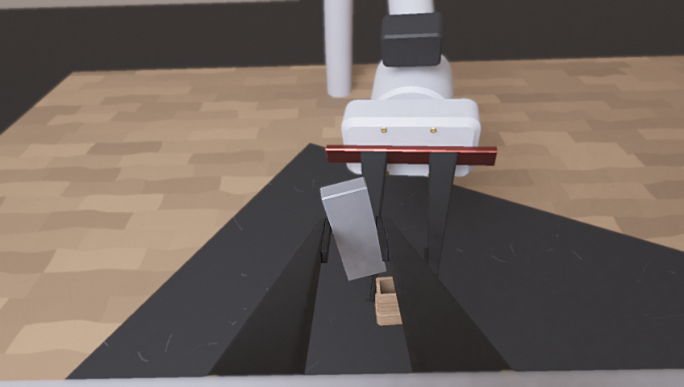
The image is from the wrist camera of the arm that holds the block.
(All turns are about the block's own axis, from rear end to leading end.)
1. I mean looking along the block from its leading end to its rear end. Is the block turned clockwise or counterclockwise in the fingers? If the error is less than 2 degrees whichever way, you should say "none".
Clockwise

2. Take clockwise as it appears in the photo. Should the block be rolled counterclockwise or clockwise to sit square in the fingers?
Clockwise
